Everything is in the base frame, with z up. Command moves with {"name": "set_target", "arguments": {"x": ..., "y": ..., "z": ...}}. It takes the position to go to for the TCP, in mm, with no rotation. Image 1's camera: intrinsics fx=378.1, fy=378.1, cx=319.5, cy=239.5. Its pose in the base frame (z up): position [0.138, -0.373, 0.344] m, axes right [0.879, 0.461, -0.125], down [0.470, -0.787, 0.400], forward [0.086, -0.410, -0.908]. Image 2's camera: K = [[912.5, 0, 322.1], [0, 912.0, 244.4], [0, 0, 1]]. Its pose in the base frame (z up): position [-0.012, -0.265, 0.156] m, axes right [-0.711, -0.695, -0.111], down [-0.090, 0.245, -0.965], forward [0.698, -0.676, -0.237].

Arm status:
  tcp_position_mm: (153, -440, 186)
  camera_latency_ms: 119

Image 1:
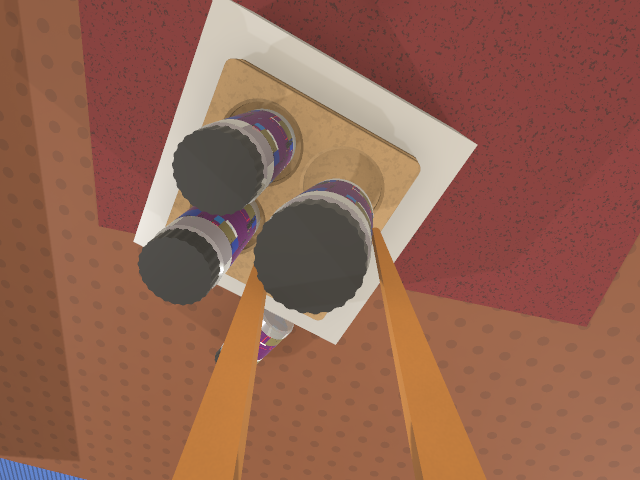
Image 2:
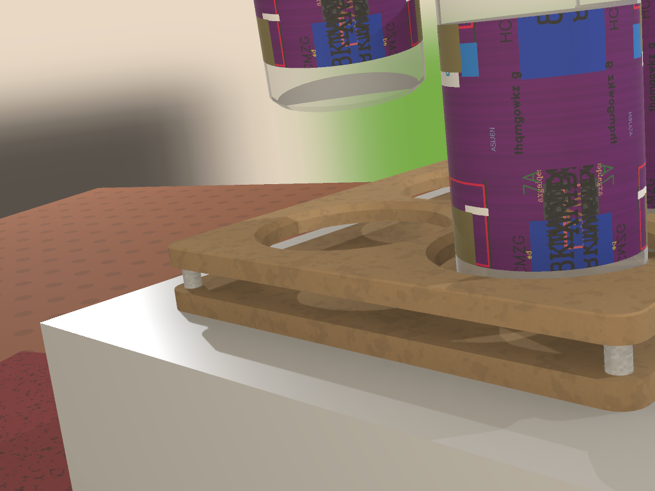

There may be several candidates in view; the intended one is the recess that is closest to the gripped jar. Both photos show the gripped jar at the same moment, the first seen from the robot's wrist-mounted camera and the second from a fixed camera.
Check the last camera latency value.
119 ms
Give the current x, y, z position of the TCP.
(153, -440, 186)
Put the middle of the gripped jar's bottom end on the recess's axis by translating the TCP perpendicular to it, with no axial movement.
{"name": "set_target", "arguments": {"x": 151, "y": -435, "z": 186}}
